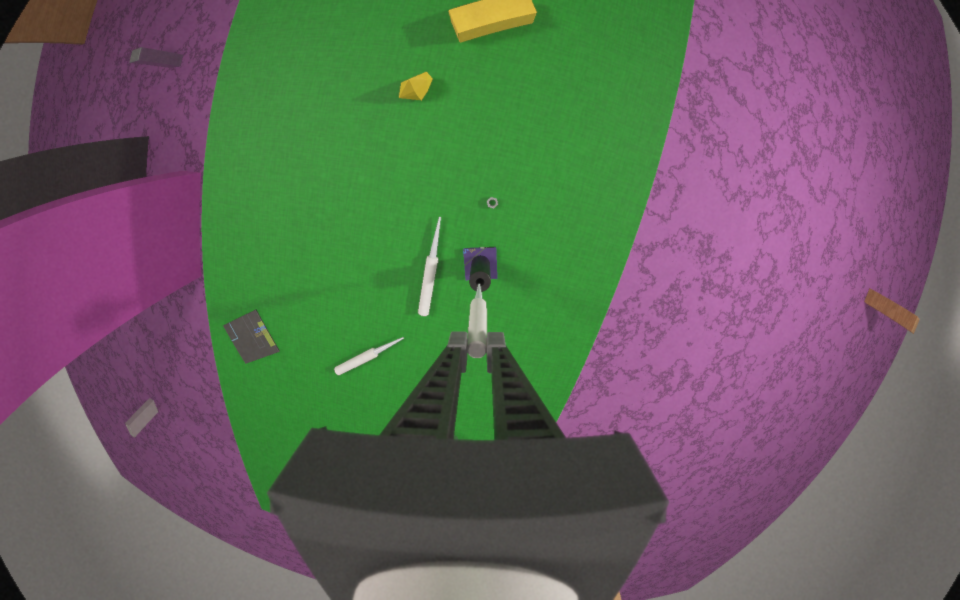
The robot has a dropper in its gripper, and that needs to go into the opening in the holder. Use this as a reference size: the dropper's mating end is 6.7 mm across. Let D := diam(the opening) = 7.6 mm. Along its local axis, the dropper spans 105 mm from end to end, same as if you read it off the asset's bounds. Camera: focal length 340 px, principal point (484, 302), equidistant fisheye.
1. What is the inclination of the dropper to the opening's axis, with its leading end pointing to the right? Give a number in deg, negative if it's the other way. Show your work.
Leading end at (479, 284)
50 mm back along its center line: (478, 309)
If it were straight, that would be at (478, 309)
The difference has a component of 0.0 px to the right
At about 1.43 px/mm, that's 0.0 / 1.43 = 0.0 mm
Its tail end leans asin(0.0 / 50) = 0° that way
Answer: 0
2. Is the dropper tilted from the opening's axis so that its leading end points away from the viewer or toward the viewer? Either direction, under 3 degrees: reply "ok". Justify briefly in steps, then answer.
If it were straight, the dropper would be seen about 20° from end-on
It's seen about 20° from end-on
Its tail end leans 20 - 20 = 0°
Answer: ok
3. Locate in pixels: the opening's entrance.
(480, 282)
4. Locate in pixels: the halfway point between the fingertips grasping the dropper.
(477, 345)
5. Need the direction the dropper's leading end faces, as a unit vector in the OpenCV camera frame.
[0.00, -0.39, 0.92]
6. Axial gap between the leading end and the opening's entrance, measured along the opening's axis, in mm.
Can't tell exactly from this far: about 0 to 27 mm. A closer look would help.
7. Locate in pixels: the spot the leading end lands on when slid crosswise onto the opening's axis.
(479, 284)
